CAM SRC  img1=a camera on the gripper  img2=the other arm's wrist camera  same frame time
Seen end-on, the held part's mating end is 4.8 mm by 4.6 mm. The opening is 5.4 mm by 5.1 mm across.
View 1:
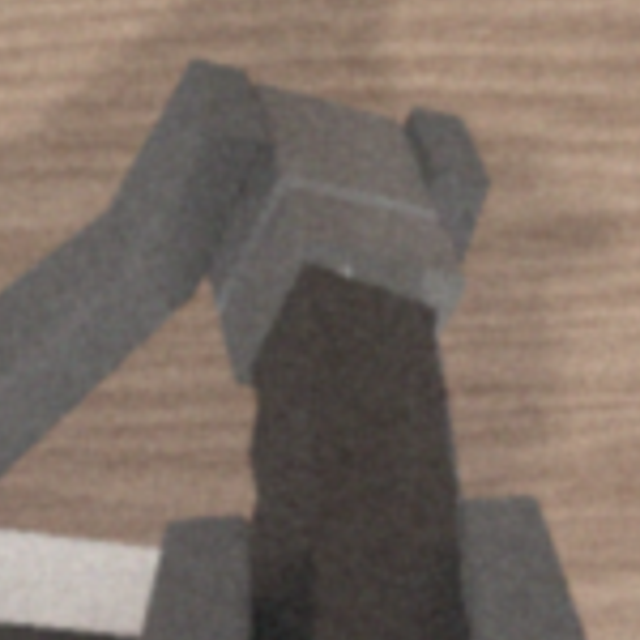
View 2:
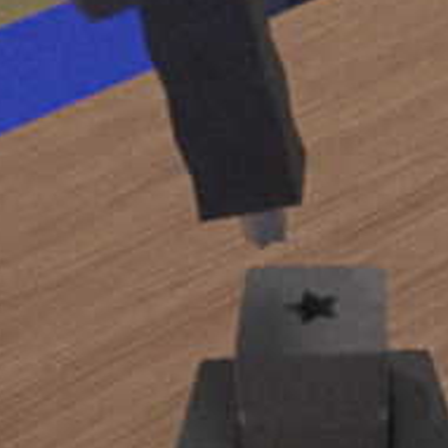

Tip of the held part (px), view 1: [340, 289]
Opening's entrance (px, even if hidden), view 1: [350, 330]
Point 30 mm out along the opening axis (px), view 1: [445, 613]
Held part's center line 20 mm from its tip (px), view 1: [349, 460]
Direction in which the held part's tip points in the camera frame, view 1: [-0.08, -0.42, 0.90]
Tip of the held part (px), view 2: [268, 237]
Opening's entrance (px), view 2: [313, 307]
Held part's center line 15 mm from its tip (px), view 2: [233, 111]
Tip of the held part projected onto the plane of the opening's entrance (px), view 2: [270, 271]
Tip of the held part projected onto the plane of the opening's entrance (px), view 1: [329, 255]
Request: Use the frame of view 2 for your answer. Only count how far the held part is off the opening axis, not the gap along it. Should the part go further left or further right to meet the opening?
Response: right
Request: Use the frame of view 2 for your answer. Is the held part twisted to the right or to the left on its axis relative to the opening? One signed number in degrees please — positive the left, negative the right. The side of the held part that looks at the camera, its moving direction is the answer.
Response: 0
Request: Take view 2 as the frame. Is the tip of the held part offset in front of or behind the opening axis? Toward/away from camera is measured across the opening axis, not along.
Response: Behind
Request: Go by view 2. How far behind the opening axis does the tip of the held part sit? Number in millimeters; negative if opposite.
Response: 7
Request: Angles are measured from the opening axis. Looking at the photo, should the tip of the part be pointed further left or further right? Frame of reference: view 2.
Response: It should be pointed further left.
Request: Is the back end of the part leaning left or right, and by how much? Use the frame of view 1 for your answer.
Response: Left, 9°
